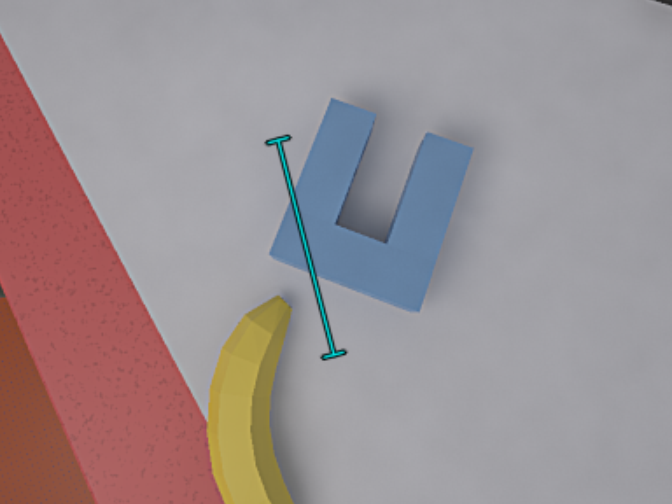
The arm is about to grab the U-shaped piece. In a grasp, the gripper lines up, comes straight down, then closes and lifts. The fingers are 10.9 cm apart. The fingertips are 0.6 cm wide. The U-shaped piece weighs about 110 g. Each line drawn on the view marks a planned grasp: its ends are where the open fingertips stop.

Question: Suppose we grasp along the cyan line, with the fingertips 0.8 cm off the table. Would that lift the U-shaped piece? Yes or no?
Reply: No
